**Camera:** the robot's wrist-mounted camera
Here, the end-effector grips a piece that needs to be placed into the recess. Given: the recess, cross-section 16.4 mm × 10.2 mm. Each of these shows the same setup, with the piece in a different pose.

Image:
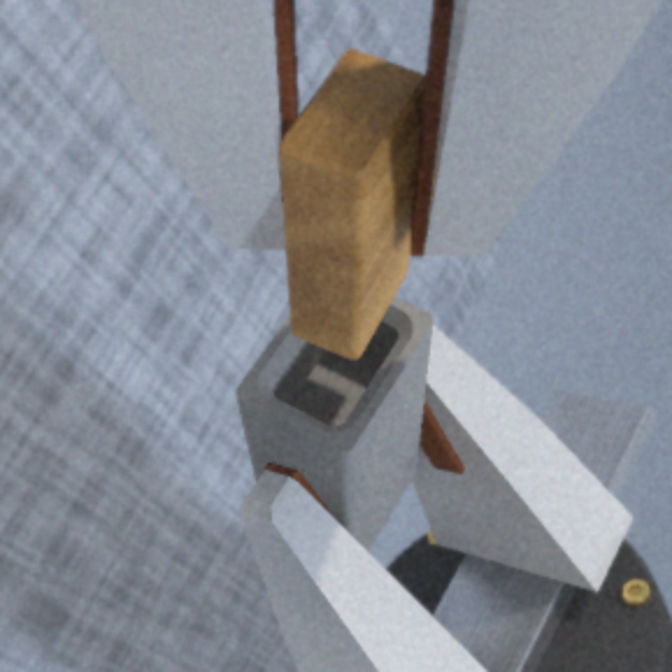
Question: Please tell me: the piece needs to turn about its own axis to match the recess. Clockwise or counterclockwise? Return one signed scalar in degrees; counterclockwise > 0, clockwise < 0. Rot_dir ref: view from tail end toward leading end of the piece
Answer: -4
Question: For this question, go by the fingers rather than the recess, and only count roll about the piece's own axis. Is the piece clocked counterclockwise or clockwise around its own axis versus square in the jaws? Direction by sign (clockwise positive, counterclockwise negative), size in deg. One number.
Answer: 24
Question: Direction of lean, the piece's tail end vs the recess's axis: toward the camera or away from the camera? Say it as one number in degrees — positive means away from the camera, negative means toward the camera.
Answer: 2
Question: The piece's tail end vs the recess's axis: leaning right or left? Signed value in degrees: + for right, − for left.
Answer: 1
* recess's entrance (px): [336, 355]

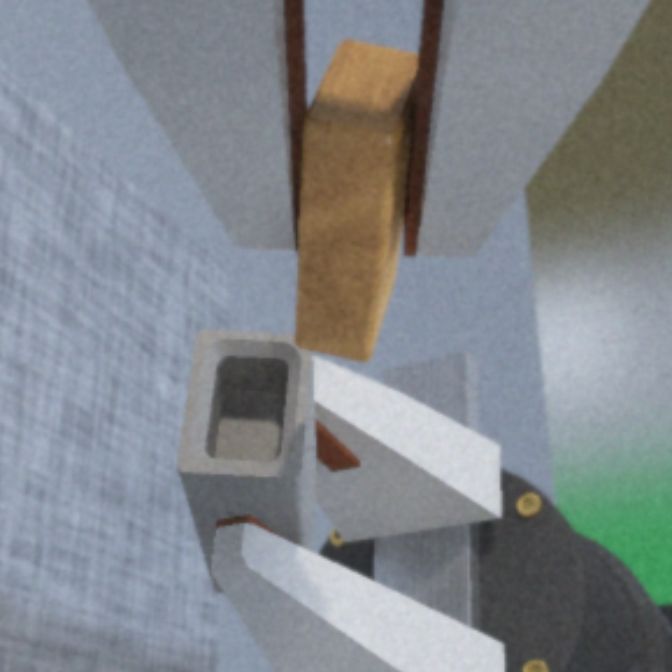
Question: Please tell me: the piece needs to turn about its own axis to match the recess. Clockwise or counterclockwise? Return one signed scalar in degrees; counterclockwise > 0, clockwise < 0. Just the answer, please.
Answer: 11
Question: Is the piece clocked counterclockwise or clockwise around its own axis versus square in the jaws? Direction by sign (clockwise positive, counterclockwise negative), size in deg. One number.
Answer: 12
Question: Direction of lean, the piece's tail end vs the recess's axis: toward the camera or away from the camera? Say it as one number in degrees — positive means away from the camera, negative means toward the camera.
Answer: 9
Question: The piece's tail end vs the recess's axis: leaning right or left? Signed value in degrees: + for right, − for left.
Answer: 4
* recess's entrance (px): [247, 400]

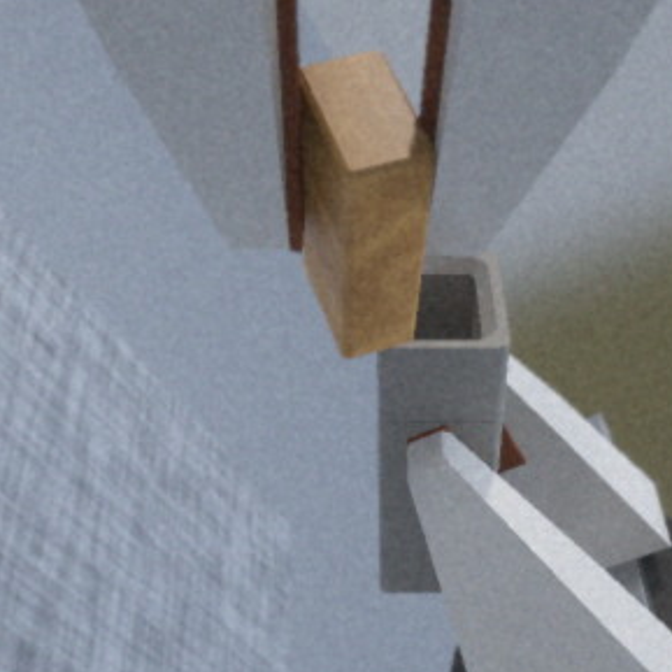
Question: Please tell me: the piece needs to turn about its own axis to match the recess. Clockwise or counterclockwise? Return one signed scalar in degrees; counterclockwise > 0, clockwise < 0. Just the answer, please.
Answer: -21
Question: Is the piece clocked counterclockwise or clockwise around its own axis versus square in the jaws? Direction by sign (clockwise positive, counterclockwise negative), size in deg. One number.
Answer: -21
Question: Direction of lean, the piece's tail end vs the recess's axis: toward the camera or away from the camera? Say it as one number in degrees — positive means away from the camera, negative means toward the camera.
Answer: -20
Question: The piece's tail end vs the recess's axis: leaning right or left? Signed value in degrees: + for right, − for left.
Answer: 3
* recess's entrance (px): [440, 296]

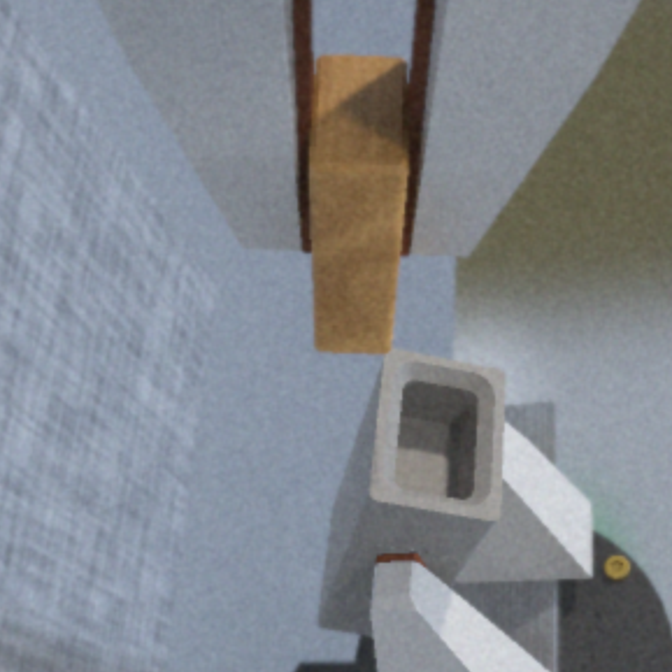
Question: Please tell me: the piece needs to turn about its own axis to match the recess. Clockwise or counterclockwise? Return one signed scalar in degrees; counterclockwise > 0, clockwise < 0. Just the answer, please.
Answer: -5
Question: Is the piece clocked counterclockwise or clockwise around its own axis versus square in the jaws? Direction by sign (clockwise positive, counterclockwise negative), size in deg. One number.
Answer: 0
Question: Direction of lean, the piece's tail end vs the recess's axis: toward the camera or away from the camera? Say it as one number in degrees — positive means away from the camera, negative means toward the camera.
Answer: -4
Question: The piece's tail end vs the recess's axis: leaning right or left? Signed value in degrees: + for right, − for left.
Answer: -8
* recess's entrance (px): [440, 431]

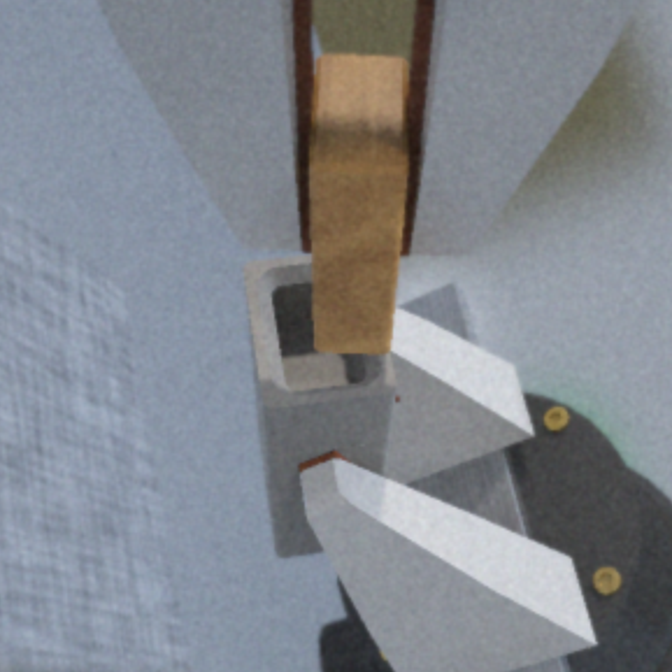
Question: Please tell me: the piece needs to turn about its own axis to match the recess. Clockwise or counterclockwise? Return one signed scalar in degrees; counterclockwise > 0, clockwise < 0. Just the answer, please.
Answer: 11
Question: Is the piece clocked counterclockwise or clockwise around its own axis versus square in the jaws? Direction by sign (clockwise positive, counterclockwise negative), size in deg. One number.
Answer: 0
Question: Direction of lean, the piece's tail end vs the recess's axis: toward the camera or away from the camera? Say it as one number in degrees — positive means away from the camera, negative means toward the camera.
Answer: -1
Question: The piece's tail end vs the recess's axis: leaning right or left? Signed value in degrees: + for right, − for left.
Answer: -1
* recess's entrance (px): [317, 325]

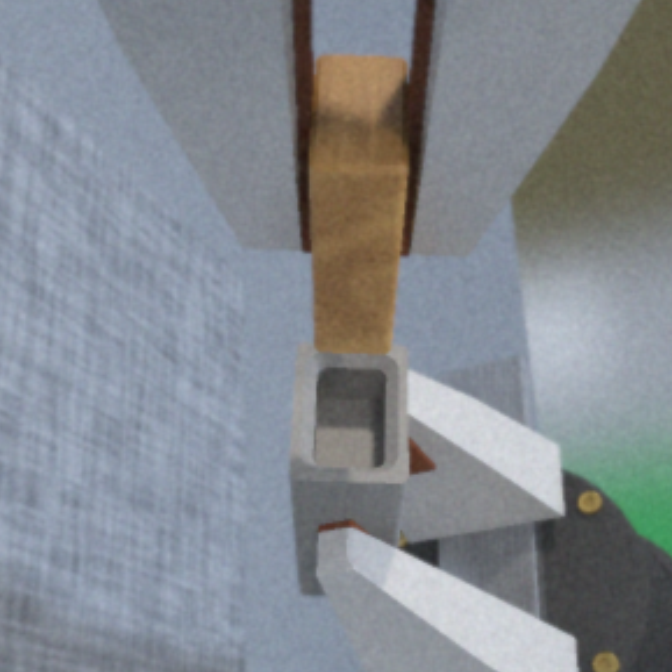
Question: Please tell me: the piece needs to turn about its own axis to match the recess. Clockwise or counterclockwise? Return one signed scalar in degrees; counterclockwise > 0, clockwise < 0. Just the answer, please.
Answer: 0
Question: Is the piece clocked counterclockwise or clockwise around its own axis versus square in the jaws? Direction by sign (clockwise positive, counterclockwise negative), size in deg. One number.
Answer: 0
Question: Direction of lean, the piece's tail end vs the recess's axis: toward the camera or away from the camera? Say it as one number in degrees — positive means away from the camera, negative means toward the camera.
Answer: 0
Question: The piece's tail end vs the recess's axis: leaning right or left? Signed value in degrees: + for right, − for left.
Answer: 0
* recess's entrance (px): [350, 410]

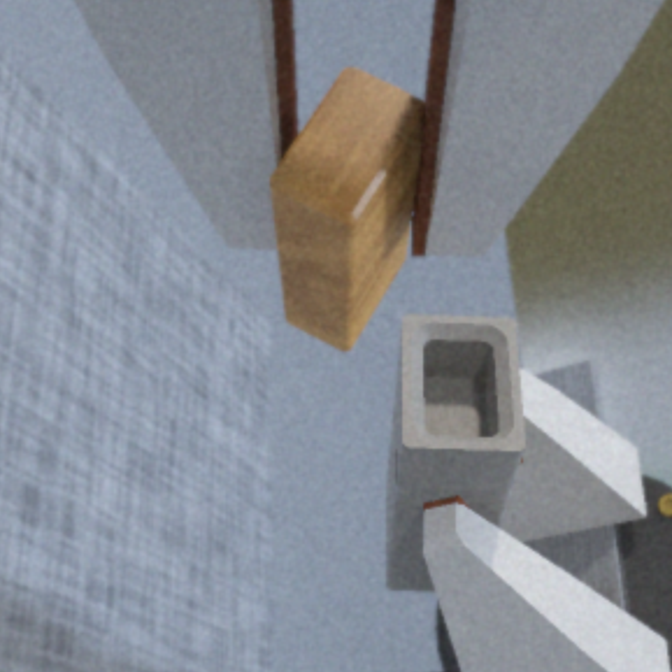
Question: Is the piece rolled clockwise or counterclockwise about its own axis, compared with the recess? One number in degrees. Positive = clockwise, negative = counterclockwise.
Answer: 27
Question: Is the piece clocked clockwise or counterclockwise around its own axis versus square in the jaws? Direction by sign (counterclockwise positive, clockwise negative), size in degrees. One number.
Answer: -27
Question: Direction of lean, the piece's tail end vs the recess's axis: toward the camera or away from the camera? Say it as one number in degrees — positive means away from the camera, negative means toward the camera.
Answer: -14
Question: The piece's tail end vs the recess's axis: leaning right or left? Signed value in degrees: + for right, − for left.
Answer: 1
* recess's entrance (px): [461, 379]

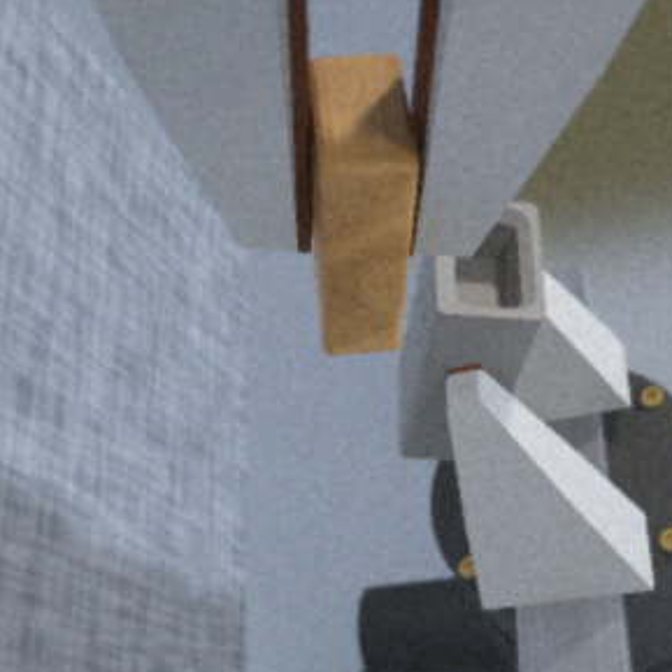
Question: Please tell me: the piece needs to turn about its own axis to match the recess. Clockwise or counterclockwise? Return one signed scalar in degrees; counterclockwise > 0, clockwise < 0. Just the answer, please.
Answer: -8
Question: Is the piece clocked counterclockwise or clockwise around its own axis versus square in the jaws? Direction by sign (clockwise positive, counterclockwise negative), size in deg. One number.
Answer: -8
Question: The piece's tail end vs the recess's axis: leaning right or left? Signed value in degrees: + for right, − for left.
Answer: -4
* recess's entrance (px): [489, 256]
